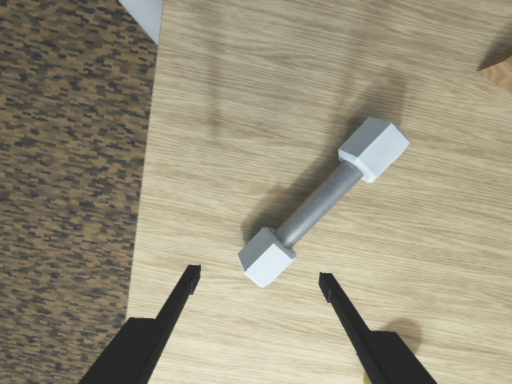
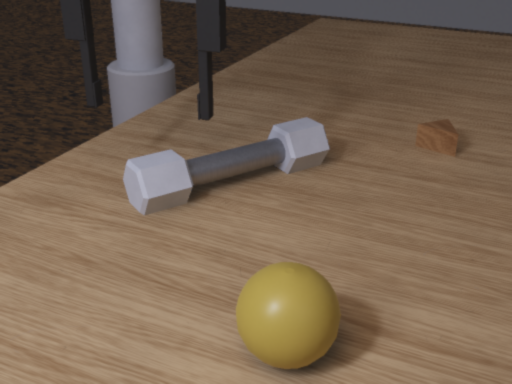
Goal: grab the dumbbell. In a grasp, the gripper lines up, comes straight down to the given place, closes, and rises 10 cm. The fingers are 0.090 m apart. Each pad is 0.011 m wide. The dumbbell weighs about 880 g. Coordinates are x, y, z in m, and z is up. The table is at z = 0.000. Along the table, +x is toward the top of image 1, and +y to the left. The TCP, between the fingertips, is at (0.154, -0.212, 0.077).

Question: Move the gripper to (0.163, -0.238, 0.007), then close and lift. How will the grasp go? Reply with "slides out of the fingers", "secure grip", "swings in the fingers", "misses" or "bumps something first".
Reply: swings in the fingers

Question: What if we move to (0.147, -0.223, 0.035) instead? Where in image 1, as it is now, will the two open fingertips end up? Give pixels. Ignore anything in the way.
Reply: (223, 254) and (316, 259)

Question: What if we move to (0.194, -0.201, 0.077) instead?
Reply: (183, 221) and (306, 229)
